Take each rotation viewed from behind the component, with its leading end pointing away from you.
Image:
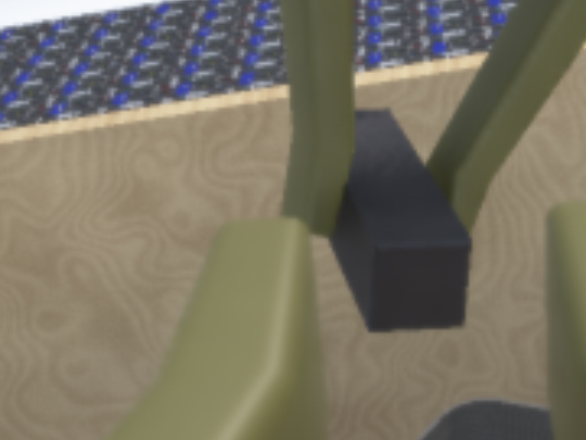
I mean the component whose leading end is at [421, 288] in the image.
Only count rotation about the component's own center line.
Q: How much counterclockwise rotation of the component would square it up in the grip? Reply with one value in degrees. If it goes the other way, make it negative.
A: 16.2
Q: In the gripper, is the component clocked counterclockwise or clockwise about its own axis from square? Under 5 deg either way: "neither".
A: Clockwise
